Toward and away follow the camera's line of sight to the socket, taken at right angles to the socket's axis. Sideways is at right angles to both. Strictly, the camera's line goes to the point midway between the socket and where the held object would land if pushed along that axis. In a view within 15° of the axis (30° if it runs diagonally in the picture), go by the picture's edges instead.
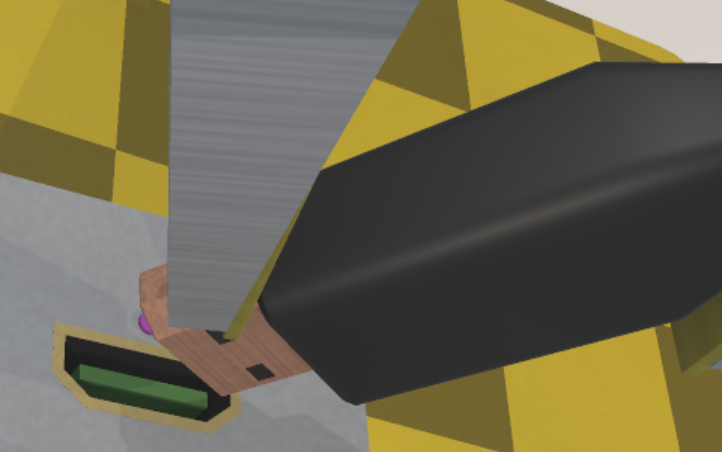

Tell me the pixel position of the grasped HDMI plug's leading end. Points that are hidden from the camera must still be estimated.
x=186, y=344
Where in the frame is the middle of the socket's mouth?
x=149, y=381
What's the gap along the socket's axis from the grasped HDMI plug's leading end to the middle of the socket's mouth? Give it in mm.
6.3 mm
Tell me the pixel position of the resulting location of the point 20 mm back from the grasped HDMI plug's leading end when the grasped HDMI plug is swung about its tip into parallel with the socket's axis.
x=346, y=189
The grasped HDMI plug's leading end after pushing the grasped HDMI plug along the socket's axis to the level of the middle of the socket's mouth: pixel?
x=149, y=380
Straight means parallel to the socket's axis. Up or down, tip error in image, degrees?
Up 24°
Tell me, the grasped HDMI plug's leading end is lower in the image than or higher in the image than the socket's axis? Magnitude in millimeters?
higher, 0.1 mm
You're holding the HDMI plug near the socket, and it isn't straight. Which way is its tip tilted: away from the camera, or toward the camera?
toward
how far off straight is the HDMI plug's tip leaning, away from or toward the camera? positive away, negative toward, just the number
-24°
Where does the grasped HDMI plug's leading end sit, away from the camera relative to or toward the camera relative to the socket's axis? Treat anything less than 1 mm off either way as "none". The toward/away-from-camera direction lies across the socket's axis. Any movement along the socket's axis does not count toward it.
none
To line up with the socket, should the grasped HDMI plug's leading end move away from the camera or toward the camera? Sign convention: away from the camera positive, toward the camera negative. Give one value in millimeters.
-0.2
